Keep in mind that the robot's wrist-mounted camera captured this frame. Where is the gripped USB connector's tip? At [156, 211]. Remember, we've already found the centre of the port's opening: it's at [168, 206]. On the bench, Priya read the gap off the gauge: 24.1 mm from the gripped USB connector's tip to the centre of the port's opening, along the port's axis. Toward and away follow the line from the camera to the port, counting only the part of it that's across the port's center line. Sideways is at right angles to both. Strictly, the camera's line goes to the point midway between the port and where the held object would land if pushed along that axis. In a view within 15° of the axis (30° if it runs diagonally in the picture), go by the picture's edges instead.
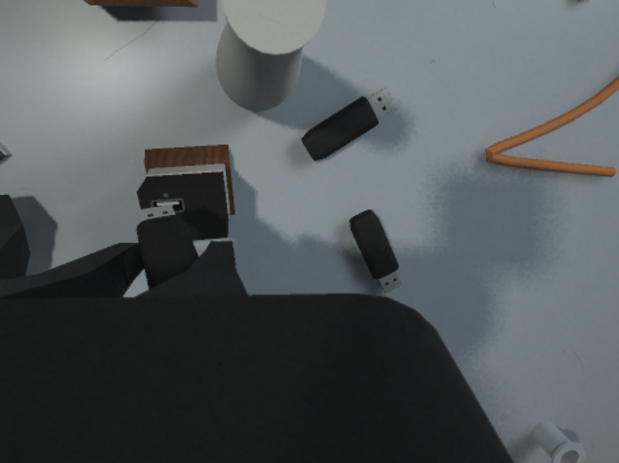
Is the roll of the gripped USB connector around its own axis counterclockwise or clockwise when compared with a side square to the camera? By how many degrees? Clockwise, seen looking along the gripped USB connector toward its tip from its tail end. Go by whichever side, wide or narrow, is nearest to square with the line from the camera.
Clockwise, 5 deg

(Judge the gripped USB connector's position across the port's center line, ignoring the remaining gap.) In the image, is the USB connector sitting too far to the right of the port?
No

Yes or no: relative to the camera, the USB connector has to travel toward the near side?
No

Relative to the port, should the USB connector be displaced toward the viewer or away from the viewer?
Away from the viewer

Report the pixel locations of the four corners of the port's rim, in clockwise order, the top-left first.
[152, 202], [181, 199], [183, 210], [154, 212]

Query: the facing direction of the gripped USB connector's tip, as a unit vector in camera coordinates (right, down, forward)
[-0.41, -0.54, 0.73]

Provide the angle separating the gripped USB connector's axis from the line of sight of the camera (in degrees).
31 deg

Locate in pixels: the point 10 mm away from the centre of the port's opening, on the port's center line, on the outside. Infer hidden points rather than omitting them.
[164, 215]

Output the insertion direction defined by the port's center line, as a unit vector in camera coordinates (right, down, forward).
[-0.14, -0.45, 0.88]

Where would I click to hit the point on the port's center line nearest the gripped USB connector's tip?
[158, 229]

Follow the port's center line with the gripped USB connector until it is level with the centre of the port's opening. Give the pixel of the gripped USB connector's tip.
[166, 190]
